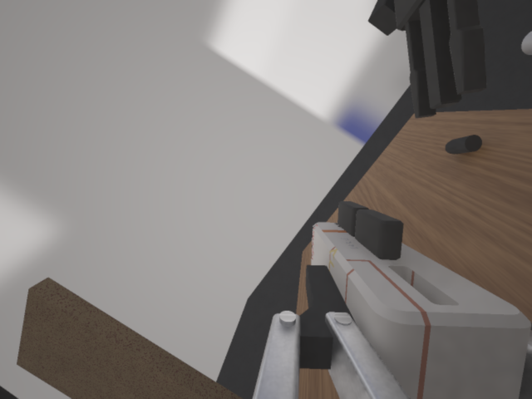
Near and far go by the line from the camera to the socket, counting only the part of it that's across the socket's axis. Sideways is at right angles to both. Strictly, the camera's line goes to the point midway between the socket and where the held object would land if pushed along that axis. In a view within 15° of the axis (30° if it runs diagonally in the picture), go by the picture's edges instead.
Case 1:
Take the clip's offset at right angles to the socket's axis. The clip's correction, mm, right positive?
-2 mm
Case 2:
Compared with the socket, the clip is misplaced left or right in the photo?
Right
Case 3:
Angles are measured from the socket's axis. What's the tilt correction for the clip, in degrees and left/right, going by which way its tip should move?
10° left
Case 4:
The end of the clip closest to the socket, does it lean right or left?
It leans right.
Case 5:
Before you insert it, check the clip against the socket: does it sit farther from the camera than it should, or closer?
Farther
